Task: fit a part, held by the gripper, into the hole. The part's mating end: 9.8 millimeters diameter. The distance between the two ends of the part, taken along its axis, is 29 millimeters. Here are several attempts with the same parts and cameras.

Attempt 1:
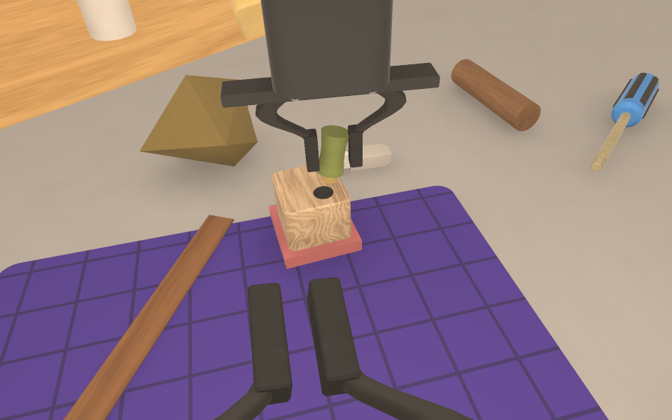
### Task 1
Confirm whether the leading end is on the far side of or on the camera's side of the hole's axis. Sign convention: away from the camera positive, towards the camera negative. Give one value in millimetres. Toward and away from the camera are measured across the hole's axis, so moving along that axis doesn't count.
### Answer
4.2

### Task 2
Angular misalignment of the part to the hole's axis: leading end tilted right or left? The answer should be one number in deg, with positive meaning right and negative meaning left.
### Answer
-10

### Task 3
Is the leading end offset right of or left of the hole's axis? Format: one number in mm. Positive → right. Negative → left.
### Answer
3.4

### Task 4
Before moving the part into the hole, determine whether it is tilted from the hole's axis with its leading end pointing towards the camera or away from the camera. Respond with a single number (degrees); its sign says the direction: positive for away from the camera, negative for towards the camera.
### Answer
-9
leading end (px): (328, 179)
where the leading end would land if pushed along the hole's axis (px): (329, 187)
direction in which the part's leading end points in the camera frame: [-0.13, 0.83, 0.54]

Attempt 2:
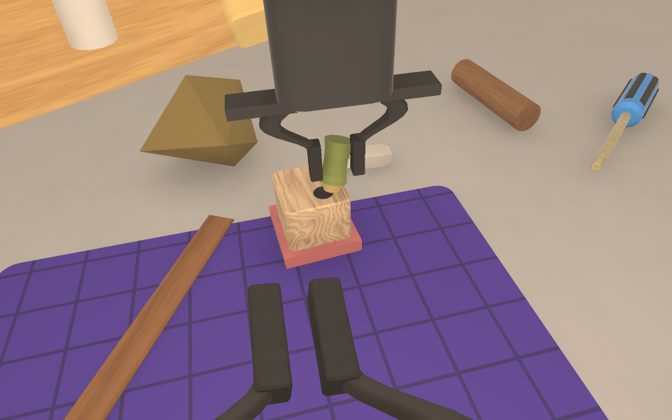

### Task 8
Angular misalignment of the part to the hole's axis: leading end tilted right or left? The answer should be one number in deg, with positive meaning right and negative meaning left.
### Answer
-11

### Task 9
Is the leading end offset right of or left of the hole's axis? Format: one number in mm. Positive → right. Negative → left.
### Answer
4.5

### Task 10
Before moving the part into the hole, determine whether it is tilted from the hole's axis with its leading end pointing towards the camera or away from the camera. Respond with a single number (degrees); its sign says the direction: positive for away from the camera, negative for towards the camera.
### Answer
-17
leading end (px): (331, 189)
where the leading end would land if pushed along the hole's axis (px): (331, 192)
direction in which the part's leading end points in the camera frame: [-0.15, 0.90, 0.42]

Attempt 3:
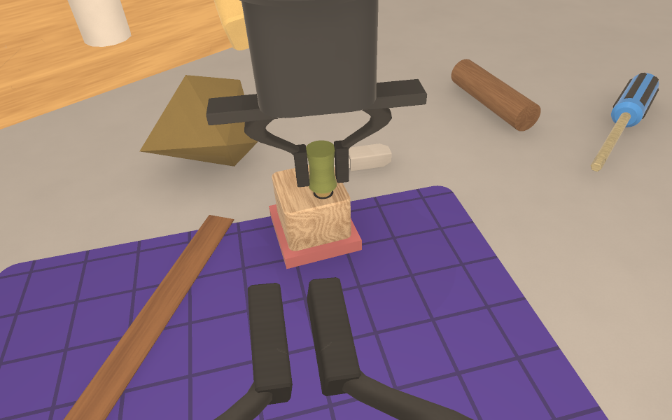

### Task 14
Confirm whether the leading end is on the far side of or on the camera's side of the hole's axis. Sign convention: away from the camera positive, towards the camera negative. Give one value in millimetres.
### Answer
0.0

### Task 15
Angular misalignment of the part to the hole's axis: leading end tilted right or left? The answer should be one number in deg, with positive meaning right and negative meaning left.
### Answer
0

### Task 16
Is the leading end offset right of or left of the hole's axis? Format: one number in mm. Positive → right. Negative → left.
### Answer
0.0

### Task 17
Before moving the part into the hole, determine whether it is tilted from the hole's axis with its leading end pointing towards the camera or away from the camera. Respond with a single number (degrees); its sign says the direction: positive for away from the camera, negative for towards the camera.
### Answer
0
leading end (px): (323, 192)
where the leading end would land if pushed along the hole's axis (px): (323, 192)
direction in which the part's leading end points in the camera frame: [0.04, 0.74, 0.67]

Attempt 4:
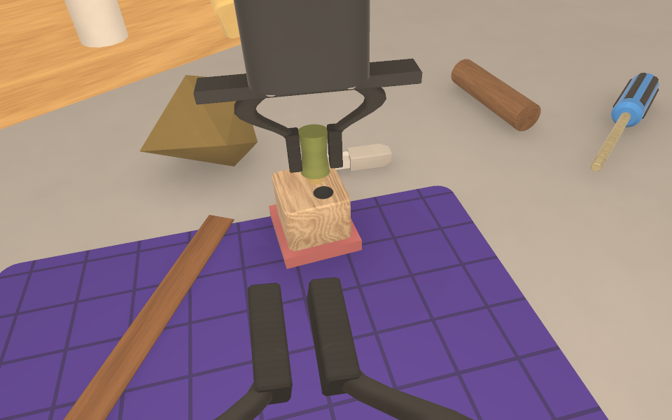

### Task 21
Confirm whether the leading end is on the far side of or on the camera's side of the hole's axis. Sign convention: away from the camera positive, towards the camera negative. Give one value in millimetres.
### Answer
-1.9

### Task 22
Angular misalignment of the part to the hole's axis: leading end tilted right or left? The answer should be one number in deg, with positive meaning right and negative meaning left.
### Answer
-1

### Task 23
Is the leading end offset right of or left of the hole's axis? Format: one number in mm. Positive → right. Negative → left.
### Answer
-3.5

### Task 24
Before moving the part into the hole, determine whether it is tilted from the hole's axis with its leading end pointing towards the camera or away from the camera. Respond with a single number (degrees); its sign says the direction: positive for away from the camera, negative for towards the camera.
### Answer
-6
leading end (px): (315, 180)
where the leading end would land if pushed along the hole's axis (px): (317, 195)
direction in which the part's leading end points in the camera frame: [0.02, 0.81, 0.59]

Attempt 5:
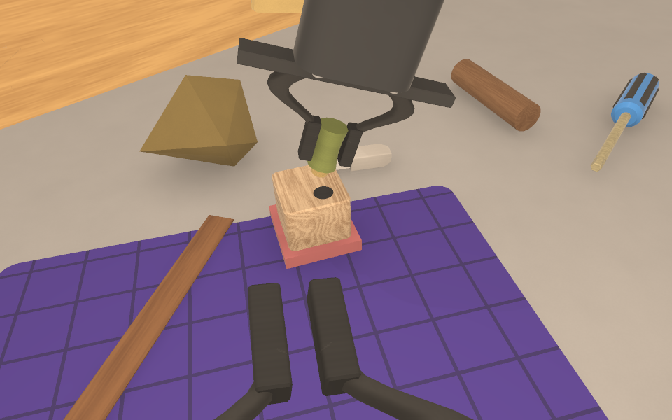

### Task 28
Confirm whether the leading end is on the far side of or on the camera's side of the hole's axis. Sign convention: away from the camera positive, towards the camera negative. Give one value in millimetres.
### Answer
-0.8

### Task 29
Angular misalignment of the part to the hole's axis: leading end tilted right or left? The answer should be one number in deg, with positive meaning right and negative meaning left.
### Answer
-18

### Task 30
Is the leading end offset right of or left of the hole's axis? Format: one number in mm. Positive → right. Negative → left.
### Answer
-1.4

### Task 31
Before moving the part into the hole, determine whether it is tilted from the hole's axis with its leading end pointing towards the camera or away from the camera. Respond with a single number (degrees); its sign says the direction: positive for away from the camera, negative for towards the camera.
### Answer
-3
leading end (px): (319, 172)
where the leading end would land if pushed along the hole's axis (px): (320, 193)
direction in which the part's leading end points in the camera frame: [-0.27, 0.76, 0.59]

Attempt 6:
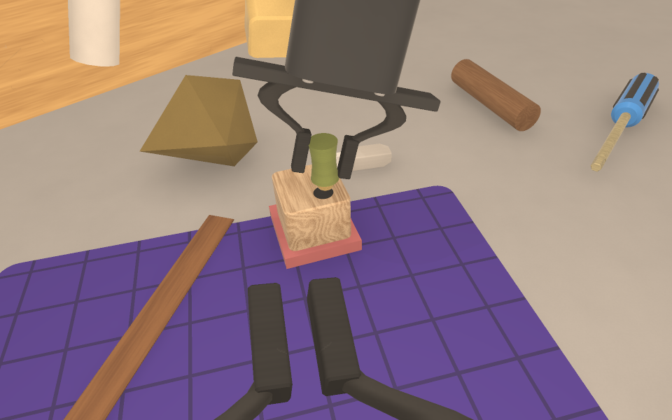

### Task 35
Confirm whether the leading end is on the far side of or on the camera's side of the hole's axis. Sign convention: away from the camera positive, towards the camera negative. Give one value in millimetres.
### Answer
0.9

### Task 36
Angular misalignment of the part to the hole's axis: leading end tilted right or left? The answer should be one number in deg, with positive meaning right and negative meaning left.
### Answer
0

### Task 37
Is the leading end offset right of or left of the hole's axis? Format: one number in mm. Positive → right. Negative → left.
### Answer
1.5

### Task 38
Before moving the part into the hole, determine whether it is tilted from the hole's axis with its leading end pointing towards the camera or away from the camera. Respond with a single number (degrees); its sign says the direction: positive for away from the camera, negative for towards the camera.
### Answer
0
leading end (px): (325, 185)
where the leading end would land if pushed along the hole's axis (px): (325, 191)
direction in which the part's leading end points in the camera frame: [0.04, 0.74, 0.67]
